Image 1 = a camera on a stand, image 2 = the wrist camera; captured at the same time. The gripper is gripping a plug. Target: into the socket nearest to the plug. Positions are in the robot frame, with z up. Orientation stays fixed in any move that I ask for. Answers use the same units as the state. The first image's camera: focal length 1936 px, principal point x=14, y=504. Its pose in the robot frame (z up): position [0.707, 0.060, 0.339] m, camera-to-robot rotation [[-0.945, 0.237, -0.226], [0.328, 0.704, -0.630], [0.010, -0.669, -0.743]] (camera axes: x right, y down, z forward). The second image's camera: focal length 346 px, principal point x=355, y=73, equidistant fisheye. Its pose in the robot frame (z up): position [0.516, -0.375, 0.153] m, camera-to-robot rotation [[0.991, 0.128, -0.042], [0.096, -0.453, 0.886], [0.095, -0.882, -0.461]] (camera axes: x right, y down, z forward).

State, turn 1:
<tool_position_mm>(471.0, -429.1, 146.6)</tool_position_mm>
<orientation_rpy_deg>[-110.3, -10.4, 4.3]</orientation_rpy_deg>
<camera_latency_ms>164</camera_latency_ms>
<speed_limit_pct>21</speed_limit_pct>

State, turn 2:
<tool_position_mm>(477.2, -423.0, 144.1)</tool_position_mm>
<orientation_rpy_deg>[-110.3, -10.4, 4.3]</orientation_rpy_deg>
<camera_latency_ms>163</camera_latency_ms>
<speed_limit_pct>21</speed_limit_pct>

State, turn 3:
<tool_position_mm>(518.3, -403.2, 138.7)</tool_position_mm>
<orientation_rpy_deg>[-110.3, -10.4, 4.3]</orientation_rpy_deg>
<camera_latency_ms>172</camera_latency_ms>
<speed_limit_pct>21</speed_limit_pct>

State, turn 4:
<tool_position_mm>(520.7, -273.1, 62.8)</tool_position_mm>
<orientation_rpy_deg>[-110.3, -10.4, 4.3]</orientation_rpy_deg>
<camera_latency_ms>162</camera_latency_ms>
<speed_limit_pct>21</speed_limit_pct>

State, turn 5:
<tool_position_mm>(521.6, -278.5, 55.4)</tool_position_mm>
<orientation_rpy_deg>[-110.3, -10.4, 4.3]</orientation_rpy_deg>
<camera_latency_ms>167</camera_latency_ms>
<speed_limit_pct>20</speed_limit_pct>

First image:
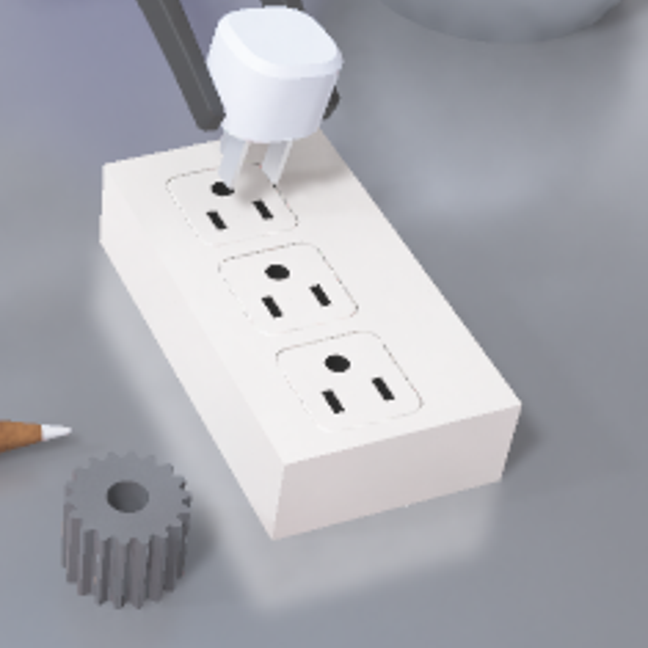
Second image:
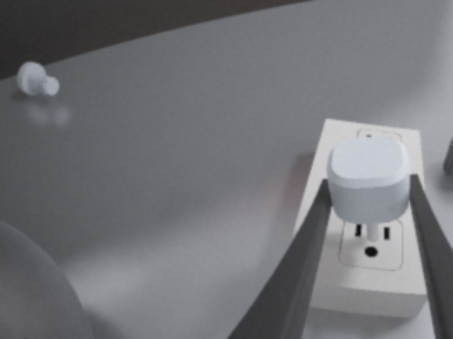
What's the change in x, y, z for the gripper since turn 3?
(3.3, 124.7, -83.3)

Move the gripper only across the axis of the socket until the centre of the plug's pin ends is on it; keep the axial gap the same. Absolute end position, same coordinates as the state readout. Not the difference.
(522.4, -277.8, 55.4)
